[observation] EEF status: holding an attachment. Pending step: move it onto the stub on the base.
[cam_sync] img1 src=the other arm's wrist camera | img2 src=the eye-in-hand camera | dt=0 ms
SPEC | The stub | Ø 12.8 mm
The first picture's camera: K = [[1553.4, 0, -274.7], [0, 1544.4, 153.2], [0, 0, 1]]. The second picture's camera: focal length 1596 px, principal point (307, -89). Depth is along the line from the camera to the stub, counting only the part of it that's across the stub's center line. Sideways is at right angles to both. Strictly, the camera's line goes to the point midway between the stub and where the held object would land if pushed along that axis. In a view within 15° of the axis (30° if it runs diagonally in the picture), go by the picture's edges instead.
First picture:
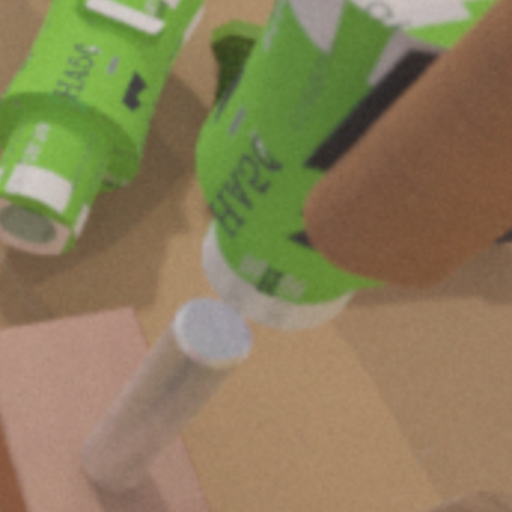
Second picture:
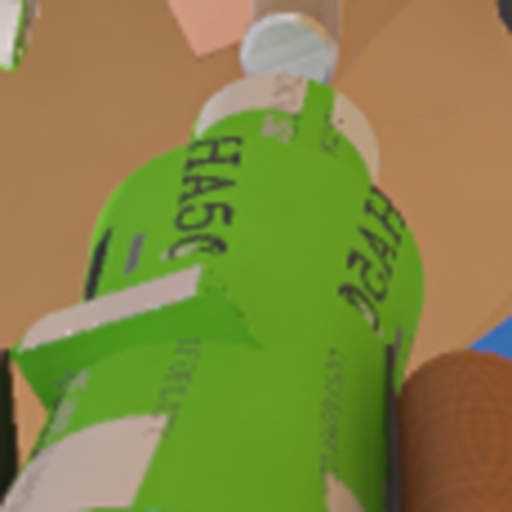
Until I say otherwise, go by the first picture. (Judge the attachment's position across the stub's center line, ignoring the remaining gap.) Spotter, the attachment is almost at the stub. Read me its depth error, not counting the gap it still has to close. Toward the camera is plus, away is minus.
+1.0 mm
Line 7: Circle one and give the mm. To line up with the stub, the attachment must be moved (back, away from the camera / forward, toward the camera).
Back, away from the camera, 1.0 mm
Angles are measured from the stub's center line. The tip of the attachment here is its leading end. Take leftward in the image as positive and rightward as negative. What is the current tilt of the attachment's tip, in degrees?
-5°
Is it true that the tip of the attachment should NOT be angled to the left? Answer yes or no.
no
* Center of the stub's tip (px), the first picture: (214, 330)
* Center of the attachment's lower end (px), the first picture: (276, 265)
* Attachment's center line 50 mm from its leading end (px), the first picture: (391, 59)
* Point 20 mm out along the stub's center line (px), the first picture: (256, 276)
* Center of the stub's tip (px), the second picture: (288, 59)
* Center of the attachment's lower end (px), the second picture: (284, 153)
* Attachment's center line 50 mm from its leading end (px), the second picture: (214, 461)
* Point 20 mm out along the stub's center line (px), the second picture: (276, 130)
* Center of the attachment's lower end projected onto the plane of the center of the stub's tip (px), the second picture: (299, 55)
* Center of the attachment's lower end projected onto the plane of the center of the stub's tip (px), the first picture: (218, 339)
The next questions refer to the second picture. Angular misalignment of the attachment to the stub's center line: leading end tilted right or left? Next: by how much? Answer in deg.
Right, 2 degrees
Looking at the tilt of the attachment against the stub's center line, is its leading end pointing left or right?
Right
